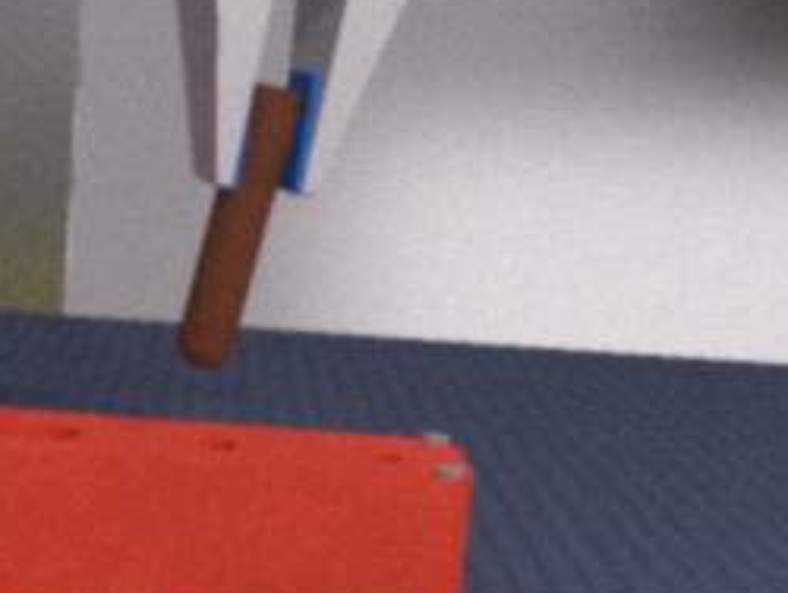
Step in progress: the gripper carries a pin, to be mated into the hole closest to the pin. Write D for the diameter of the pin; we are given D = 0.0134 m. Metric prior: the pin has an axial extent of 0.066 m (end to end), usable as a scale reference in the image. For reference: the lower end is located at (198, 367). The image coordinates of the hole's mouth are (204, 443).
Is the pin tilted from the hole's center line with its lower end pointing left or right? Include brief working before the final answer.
Lower end at (198, 367)
50 mm back along its center line: (254, 159)
If it were straight, that would be at (213, 151)
The difference has a component of 41.0 px right
At about 4.41 px/mm, that's 41.0 / 4.41 = 9.3 mm
Its upper end leans asin(9.3 / 50) = 11° that way, so its lower end points left
Answer: left
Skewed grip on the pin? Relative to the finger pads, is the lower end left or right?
left
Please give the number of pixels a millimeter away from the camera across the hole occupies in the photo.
0.8
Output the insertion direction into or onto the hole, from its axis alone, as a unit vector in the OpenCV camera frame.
[-0.05, 0.98, 0.21]
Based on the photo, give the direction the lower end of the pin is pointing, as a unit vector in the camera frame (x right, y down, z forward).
[-0.23, 0.92, 0.33]
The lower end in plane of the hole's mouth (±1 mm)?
no
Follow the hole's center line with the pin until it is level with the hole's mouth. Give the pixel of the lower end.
(193, 438)
